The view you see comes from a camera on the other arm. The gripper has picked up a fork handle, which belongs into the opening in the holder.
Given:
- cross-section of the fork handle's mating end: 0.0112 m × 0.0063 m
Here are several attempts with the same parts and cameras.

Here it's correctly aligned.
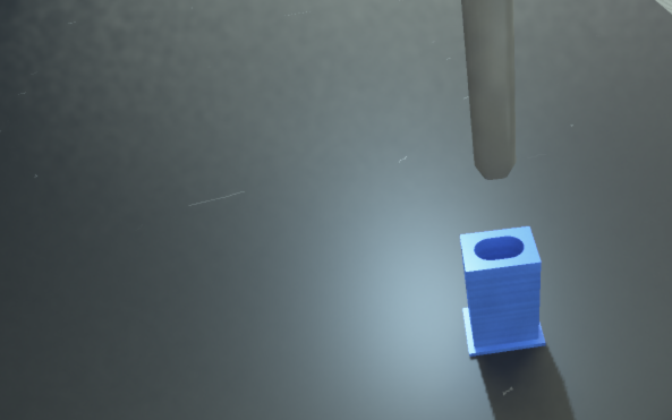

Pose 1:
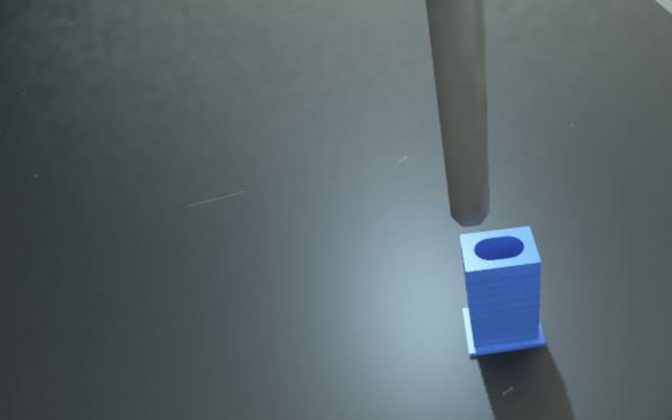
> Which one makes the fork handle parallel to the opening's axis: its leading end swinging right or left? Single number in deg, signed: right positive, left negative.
1
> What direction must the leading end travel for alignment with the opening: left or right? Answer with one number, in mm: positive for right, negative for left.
7.9
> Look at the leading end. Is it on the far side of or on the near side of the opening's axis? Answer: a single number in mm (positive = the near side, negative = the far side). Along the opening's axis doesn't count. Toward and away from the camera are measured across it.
1.4

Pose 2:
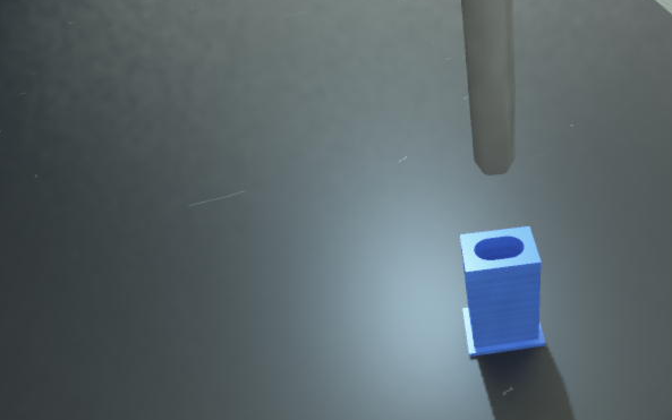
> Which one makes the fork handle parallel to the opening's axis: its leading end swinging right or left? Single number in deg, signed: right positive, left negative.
0
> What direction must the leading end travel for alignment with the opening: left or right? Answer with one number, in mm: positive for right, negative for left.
0.0
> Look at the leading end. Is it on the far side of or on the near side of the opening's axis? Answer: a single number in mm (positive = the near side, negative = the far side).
0.0

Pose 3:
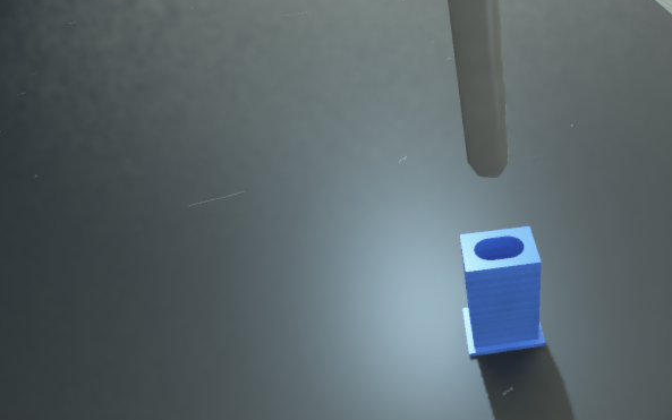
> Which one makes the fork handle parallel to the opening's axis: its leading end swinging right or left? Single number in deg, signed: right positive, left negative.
-1
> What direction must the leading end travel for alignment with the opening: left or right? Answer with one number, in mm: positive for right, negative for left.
1.8
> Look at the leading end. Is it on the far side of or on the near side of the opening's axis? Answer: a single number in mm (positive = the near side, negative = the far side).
-0.4

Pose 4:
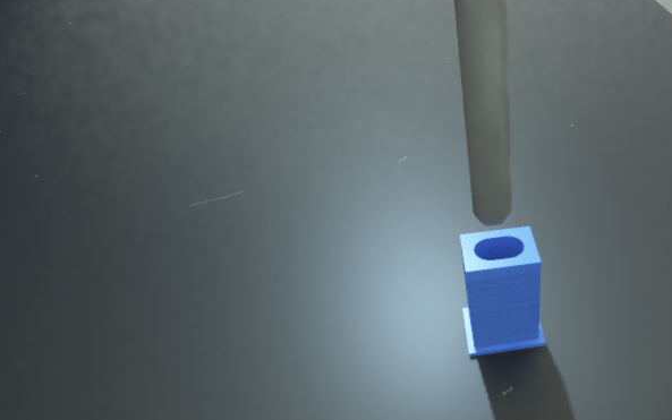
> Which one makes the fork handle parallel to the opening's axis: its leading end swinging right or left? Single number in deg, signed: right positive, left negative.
0
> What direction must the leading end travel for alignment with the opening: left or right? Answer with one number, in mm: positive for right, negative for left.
1.4
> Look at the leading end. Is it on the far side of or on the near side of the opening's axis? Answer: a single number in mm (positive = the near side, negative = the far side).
1.3

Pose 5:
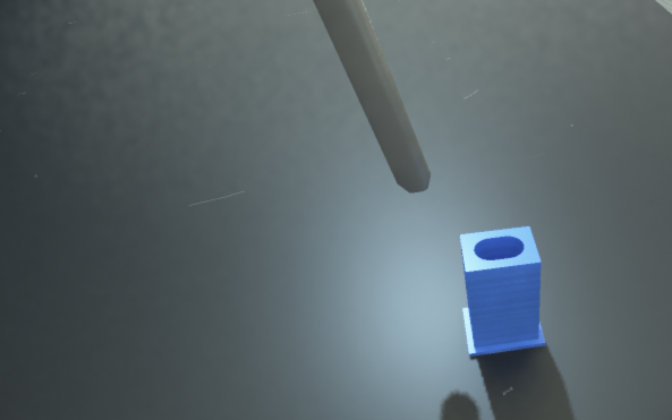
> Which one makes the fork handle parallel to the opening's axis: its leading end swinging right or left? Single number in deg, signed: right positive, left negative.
-12
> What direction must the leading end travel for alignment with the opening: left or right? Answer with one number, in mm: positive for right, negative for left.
22.8
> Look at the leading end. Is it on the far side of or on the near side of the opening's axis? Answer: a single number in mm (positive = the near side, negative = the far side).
-18.6

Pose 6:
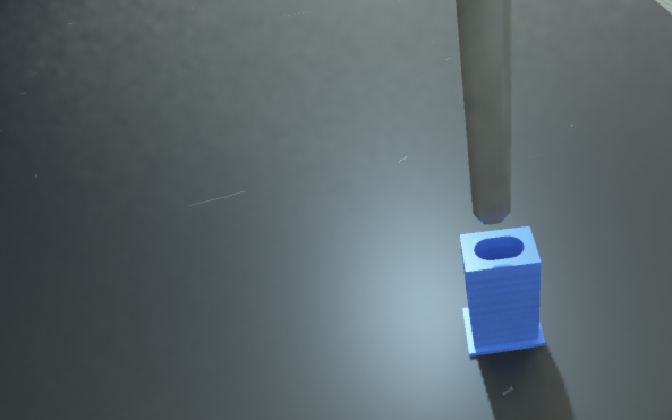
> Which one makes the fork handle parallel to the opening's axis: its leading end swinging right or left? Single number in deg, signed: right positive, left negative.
1
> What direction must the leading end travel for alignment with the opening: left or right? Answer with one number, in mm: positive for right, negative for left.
1.6
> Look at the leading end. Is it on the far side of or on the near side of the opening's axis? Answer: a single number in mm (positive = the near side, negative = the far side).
-0.4

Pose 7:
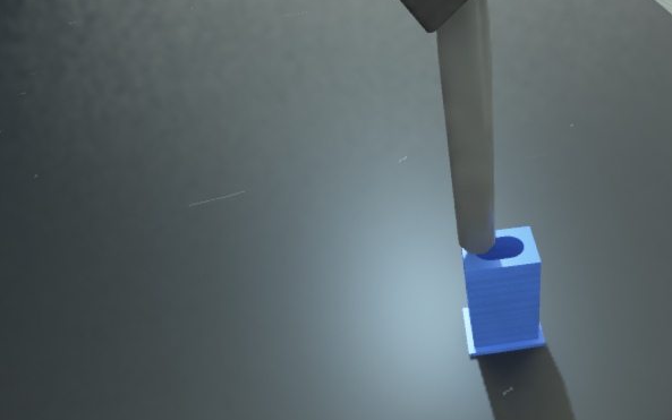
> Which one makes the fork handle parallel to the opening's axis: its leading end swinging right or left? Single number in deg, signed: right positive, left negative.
1
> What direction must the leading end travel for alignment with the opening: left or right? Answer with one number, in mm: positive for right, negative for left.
6.6
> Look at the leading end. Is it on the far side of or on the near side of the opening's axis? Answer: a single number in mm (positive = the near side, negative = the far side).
0.6
